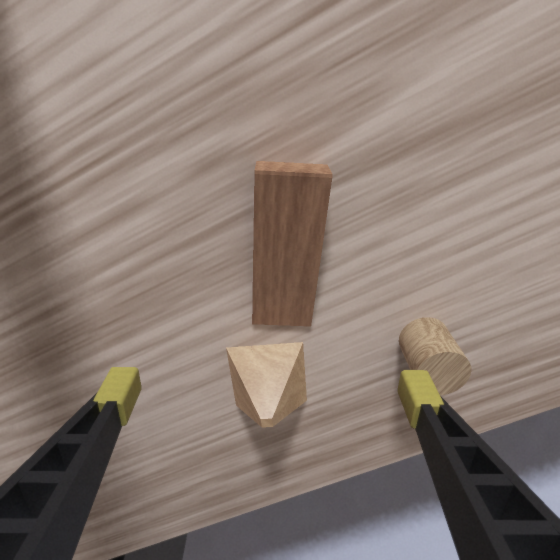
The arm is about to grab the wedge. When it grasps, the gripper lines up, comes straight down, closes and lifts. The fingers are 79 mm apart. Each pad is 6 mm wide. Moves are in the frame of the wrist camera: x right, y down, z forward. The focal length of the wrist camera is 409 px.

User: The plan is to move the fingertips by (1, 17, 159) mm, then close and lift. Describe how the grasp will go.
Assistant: The fingers miss it, and close on air.

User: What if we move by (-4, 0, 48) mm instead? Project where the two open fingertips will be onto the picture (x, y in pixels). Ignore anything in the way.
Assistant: (170, 350) and (356, 353)

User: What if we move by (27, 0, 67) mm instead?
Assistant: (246, 343) and (413, 345)
